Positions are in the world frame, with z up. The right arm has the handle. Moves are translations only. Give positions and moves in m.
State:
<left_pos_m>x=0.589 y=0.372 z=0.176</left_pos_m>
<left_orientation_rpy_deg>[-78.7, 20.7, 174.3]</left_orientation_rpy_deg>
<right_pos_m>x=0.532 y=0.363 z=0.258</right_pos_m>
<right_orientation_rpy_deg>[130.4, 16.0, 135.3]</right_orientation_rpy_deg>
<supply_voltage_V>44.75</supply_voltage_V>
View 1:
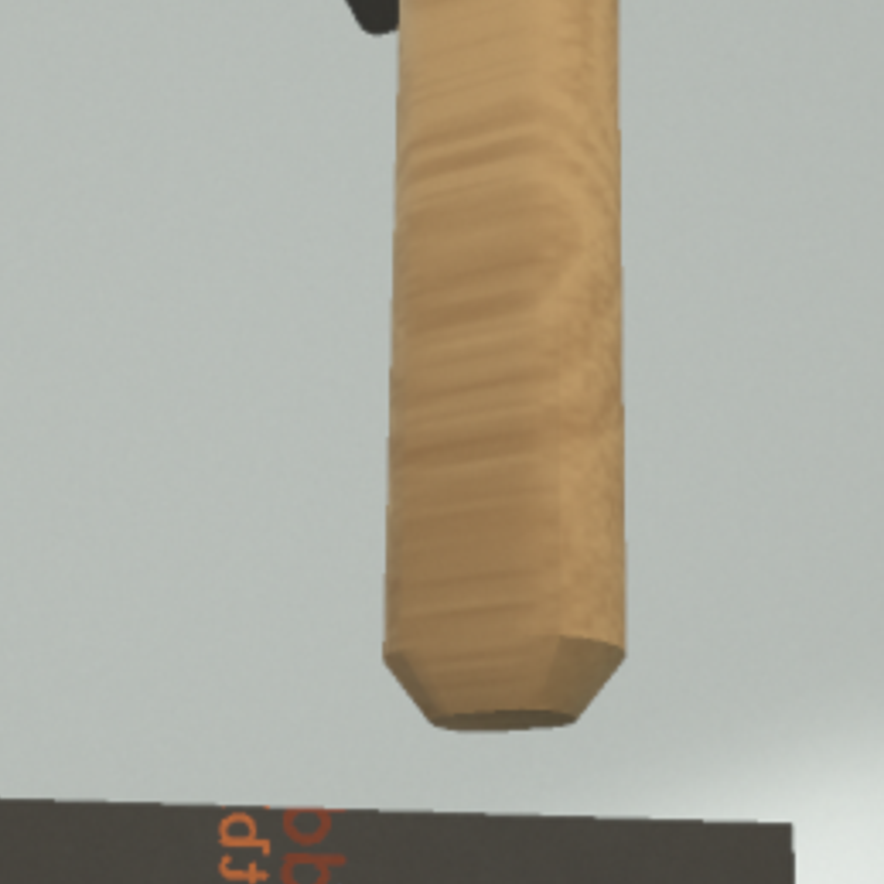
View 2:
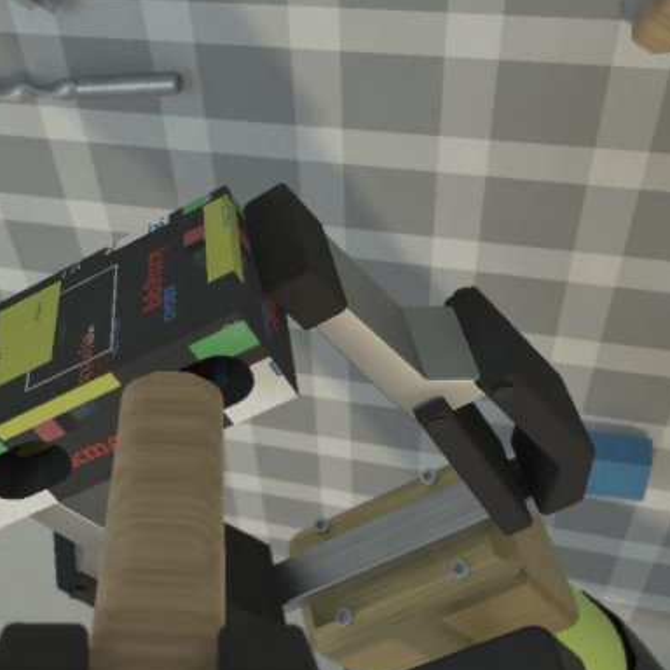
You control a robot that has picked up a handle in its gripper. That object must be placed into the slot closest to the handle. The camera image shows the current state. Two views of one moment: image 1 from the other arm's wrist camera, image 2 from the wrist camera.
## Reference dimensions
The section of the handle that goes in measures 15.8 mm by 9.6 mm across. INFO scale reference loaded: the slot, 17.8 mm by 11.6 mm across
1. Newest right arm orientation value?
[130.4, 16.0, 135.3]
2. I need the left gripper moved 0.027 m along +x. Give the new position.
x=0.616 y=0.372 z=0.176
